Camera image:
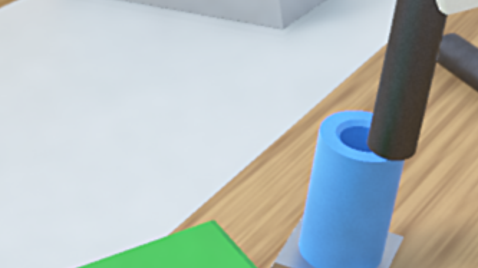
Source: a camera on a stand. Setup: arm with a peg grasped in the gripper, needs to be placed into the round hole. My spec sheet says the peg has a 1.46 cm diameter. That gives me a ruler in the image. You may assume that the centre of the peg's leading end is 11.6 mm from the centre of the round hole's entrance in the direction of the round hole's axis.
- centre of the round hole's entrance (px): (364,135)
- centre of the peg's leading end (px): (391,148)
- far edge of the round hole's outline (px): (367,123)
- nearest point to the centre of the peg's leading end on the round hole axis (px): (370,104)
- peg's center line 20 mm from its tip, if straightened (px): (403,90)
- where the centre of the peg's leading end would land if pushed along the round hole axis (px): (383,181)
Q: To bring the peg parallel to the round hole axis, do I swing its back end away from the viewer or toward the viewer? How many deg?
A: 0°
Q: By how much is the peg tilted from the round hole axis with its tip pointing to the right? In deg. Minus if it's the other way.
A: 0
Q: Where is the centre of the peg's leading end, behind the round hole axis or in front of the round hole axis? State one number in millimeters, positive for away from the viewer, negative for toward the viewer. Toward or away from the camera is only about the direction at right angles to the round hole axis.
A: -22
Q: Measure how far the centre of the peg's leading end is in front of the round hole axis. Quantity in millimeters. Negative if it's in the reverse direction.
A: 22
